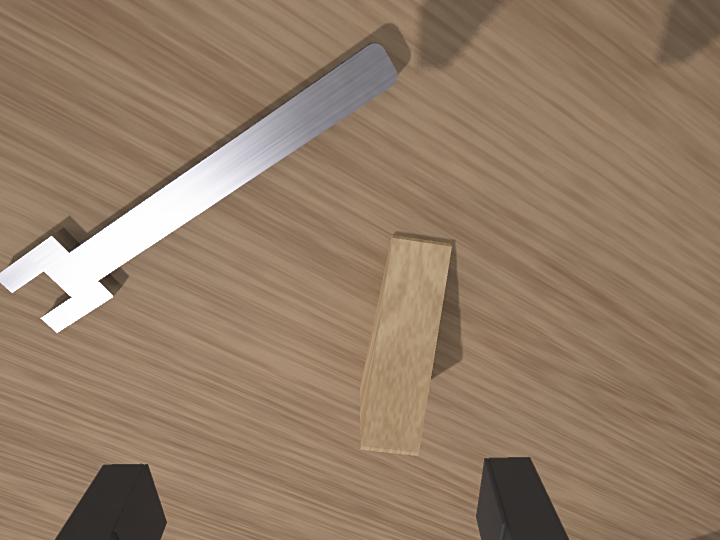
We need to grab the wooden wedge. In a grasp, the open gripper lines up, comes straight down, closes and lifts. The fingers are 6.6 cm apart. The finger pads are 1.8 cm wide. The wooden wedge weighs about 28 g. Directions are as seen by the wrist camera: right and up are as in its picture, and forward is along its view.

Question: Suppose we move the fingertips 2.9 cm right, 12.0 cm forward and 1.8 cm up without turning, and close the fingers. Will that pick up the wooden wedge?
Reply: Yes.
